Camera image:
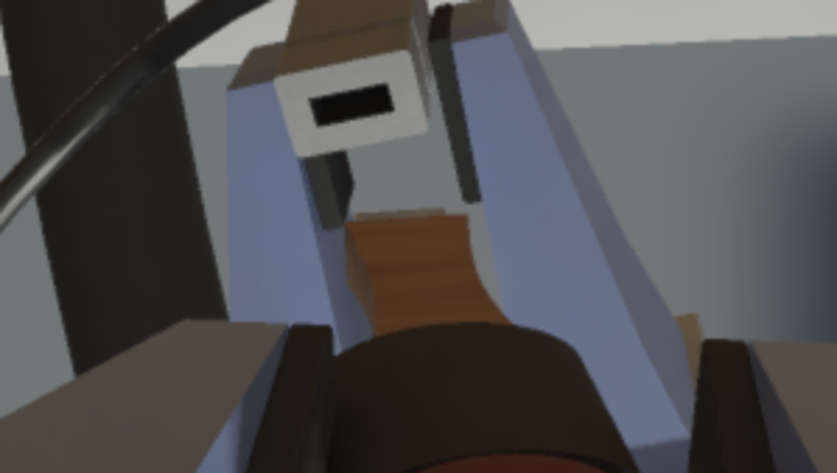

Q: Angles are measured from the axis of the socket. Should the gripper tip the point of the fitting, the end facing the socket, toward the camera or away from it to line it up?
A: Toward the camera
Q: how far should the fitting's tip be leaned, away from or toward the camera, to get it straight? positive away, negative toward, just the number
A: -9.8°
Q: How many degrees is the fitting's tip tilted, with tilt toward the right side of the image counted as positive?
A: -7.8°
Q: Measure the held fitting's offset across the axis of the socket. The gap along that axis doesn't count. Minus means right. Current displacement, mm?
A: -5 mm
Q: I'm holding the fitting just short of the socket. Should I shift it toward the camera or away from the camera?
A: I should shift it away from the camera.
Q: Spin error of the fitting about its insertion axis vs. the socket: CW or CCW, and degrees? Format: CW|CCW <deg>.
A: CW 12.1
